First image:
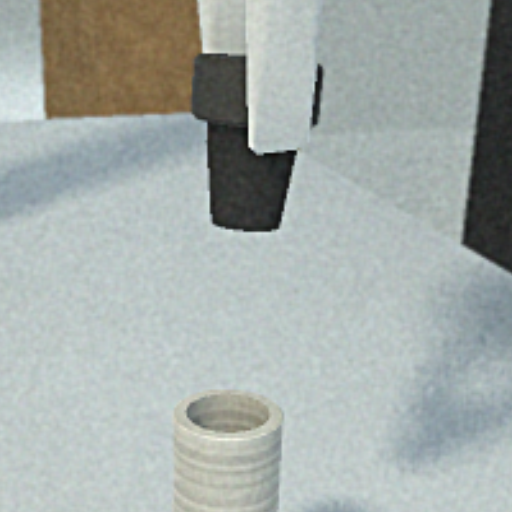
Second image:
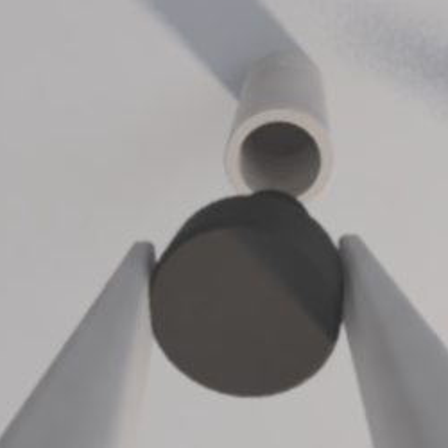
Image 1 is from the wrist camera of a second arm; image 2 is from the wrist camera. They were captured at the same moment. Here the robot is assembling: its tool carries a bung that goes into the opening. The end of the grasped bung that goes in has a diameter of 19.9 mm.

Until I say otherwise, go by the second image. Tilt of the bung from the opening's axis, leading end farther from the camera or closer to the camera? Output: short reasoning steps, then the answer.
If it were straight, the bung would be seen about 24° from end-on
It's seen about 20° from end-on
Its tail end leans 24 - 20 = 4° closer to the camera, so its leading end points farther from the camera
Final answer: Farther

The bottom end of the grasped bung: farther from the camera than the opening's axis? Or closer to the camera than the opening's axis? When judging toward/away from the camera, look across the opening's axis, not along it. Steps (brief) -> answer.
The second image: leading end at [271, 229], opening at [279, 161]
The first image: leading end at [245, 224], opening at [228, 412]
Let g be the gap along the axis, d the offset away from the second image's camera, and s the offset to the right in the second image
s ≈ -0.6 mm
In the second image it looks 12.4 mm out along the axis: 0.32 g + 0.95 d = 12.4
In the first image it looks 42.3 mm out along the axis: 0.89 g - 0.1 d - 0.45 s = 42.3
Solving: g = 46.9 mm, d = -2.8 mm
Final answer: Closer

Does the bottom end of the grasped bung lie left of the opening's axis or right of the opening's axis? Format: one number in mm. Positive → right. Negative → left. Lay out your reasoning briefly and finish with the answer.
Leading end at [271, 229], opening at [279, 161]
Gap along the axis ≈ 47.0 mm
Pushed straight in, it lands at [277, 150]
Its miss has a component of 2.5 px left
Scale that way ≈ 4.17 px/mm
Offset = 2.5 / 4.17 = 0.6 mm
Final answer: -0.6

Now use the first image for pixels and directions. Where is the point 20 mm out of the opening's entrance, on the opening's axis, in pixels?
[230, 336]

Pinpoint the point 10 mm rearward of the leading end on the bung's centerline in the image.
[249, 180]

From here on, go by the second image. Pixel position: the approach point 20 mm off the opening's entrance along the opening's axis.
[277, 191]

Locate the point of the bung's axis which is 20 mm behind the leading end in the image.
[256, 271]

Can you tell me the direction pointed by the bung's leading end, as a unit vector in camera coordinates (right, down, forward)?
[0.14, -0.36, 0.92]

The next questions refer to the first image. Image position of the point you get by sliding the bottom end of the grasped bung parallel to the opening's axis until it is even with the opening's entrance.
[239, 410]

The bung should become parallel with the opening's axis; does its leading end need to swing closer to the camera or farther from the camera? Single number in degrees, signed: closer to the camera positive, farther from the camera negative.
-6

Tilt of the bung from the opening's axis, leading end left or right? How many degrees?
3 deg left
